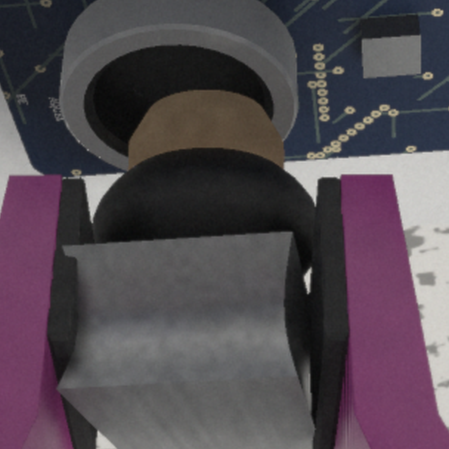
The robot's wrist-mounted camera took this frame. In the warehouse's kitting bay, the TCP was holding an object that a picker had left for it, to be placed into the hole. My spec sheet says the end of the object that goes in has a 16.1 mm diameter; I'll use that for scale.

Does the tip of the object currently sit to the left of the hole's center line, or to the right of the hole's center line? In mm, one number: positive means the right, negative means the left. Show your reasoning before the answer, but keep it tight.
Tip at [206, 117], hole at [178, 110]
Gap along the axis ≈ 2.2 mm
Pushed straight in, it lands at [206, 101]
Its miss has a component of 27.4 px to the right
Scale that way ≈ 9.42 px/mm
Offset = 27.4 / 9.42 = 2.9 mm
Answer: +2.9
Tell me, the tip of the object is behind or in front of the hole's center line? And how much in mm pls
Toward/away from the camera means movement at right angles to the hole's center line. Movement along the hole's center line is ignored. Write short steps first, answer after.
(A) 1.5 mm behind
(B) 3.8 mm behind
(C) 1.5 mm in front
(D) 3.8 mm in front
Tip at [206, 117], hole at [178, 110]
Gap along the axis ≈ 2.2 mm
Pushed straight in, it lands at [206, 101]
Its miss has a component of 9.3 px toward the viewer
Scale that way ≈ 6.13 px/mm
Offset = 9.3 / 6.13 = 1.5 mm
Answer: C
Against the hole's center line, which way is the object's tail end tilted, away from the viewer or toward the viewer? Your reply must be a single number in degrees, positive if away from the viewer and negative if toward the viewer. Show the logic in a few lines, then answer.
Tip at [206, 117]
30 mm back along its center line: [208, 397]
If it were straight, that would be at [201, 369]
The difference has a component of 35.6 px away from the viewer
At about 5.17 px/mm, that's 35.6 / 5.17 = 6.9 mm
Its tail end leans asin(6.9 / 30) = 13° that way, so its tip points toward the viewer
Answer: +13
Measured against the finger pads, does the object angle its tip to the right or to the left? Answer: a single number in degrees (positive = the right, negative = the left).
-1
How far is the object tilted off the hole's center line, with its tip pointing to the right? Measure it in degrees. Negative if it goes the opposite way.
-1
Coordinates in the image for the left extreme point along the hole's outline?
[92, 107]
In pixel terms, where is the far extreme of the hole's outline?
[178, 163]
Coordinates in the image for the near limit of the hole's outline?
[179, 51]
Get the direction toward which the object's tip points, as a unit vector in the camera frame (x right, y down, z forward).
[-0.02, -0.92, 0.40]
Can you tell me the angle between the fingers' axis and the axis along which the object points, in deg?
13
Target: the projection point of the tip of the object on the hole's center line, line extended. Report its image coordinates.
[178, 126]
